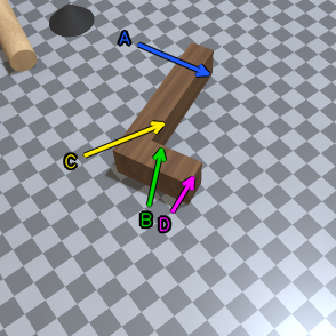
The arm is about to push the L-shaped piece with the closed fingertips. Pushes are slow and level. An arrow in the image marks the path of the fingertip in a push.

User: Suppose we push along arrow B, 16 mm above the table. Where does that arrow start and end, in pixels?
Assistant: From (149, 204) to (161, 149)

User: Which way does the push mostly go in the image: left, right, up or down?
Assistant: up

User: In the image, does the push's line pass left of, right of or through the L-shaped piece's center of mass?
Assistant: Through it

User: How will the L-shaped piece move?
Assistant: It slides along with almost no turn.
